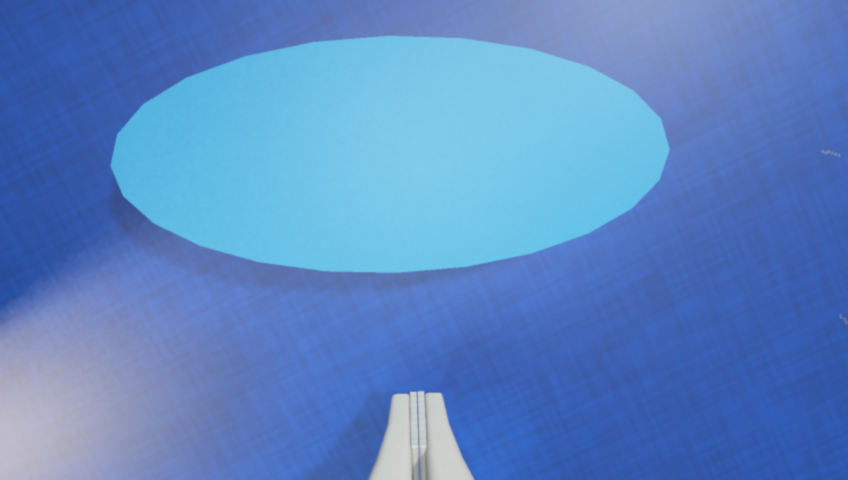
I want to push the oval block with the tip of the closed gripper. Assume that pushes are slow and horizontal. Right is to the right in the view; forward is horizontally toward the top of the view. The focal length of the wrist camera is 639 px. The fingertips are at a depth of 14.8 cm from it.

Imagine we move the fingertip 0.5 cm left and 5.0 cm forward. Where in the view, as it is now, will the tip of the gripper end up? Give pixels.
[395, 192]

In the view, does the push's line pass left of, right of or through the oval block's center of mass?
Through it

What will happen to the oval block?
It slides along with almost no turn.
